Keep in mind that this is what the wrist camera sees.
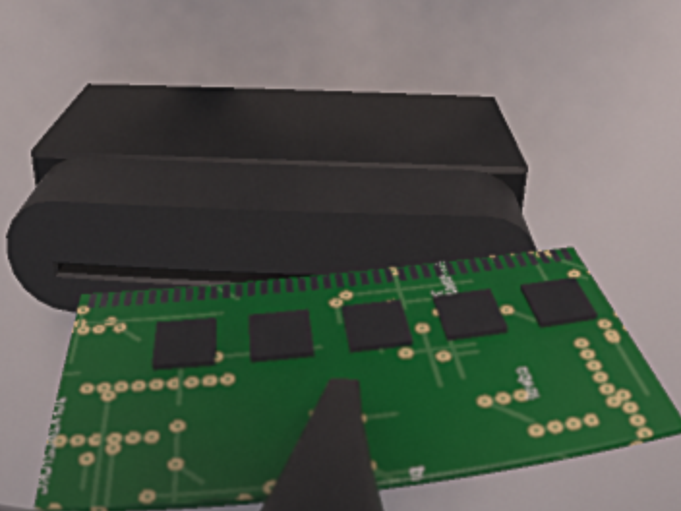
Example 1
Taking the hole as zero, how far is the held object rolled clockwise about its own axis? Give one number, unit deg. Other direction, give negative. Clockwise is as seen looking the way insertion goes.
-4
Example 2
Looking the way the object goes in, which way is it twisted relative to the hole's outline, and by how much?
Counterclockwise, 4°
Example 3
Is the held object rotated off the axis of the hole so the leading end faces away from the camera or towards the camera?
Towards
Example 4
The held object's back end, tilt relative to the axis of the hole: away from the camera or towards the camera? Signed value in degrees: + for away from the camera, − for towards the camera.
2
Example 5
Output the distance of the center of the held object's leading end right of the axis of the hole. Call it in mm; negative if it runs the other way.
10.5
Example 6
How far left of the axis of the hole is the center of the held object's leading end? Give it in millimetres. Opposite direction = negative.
-10.5
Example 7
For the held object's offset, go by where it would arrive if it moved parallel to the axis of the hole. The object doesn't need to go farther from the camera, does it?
Yes, it does.
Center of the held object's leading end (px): [331, 277]
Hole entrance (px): [270, 280]
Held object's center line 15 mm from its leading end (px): [342, 336]
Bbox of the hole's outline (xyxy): [63, 265, 485, 289]
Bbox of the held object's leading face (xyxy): [92, 247, 562, 300]
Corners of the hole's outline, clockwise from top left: [63, 265], [485, 280], [484, 289], [64, 274]
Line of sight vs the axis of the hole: 34°
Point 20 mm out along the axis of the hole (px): [261, 347]
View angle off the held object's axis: 36°
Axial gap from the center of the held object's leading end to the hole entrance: 15.0 mm
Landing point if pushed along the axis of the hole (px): [332, 231]
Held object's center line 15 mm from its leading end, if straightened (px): [330, 333]
